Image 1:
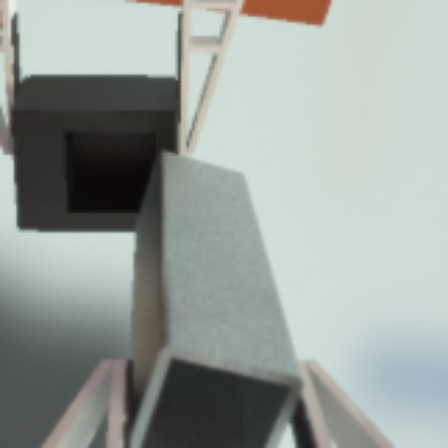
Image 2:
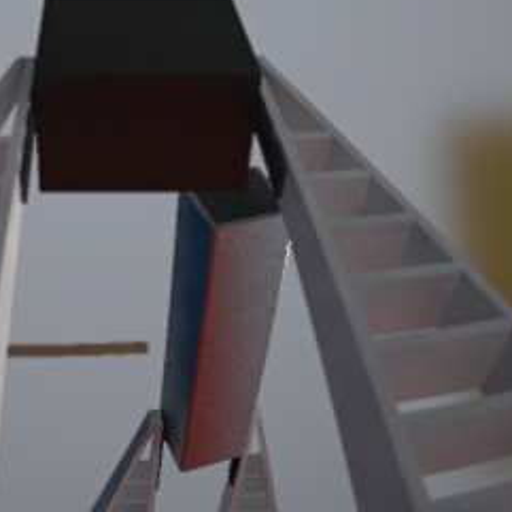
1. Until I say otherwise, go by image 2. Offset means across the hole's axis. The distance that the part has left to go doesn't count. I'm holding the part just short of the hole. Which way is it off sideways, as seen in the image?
Right.
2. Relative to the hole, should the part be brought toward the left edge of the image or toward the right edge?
It should be brought toward the left edge.
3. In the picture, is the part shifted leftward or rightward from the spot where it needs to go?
It's shifted rightward.
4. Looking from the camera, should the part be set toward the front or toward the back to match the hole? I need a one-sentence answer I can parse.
It should be set toward the front.
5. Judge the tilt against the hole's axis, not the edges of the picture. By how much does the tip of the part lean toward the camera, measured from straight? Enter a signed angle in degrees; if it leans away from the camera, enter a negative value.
-6°
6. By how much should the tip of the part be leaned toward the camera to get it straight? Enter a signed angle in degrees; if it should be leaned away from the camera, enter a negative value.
6°
